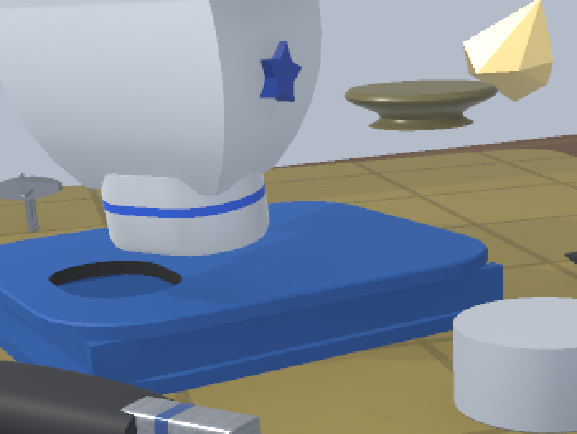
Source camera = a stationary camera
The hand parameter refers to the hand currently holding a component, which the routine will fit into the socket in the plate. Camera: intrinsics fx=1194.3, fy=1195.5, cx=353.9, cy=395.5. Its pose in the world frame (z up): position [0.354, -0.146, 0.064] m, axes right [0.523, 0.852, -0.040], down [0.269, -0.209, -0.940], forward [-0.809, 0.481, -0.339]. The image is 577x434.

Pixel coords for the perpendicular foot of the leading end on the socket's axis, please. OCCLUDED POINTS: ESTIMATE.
(108, 221)

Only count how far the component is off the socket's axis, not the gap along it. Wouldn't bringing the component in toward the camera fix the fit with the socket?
No

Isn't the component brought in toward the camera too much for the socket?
Yes

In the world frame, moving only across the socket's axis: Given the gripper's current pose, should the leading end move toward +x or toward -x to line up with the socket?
-x

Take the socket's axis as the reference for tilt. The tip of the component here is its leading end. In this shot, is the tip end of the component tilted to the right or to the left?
It's tilted to the right.

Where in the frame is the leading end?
(190, 235)

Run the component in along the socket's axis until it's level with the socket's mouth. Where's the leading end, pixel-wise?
(195, 296)

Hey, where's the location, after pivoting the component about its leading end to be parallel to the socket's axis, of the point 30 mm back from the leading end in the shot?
(173, 47)

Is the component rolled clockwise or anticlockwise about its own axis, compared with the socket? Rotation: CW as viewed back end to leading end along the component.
Anticlockwise

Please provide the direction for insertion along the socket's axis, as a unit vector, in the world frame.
[0.00, 0.00, -1.00]

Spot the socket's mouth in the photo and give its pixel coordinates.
(115, 278)

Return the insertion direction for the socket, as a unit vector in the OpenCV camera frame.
[0.04, 0.94, 0.34]

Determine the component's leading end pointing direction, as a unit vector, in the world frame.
[-0.04, 0.10, -0.99]

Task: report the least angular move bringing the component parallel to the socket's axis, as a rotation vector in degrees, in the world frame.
[-6, -2, 0]

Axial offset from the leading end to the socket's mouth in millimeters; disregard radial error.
10.4 mm

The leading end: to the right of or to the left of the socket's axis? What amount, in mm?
Right, 13.5 mm

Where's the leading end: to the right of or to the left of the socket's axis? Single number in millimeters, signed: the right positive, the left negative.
13.5

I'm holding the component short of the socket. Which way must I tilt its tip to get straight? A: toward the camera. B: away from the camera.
A
